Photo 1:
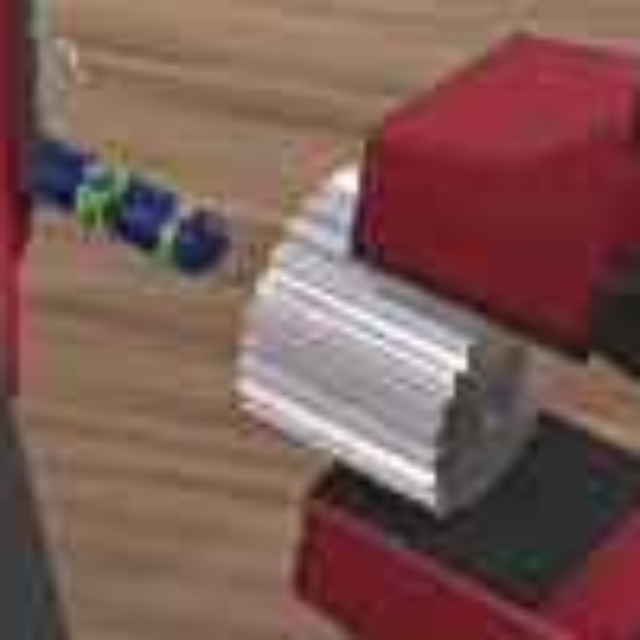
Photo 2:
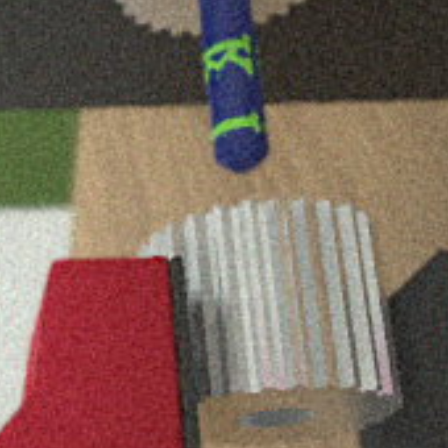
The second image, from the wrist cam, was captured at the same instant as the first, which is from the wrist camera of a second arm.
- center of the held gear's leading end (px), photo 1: (315, 291)
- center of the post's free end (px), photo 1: (218, 251)
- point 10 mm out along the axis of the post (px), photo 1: (329, 304)
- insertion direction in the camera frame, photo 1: [-0.74, -0.33, 0.58]
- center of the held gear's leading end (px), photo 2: (254, 247)
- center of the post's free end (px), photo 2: (243, 166)
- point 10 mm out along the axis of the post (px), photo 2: (254, 266)
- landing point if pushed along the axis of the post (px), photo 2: (244, 163)
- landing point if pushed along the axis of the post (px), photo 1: (223, 247)
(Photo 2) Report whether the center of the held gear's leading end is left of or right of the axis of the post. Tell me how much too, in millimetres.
right, 0.1 mm
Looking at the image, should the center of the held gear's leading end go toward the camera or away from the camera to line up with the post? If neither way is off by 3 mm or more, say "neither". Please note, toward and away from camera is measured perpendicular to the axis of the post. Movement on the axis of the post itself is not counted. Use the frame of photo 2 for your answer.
neither
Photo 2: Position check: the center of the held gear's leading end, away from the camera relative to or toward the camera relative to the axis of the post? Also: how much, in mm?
toward, 0.7 mm
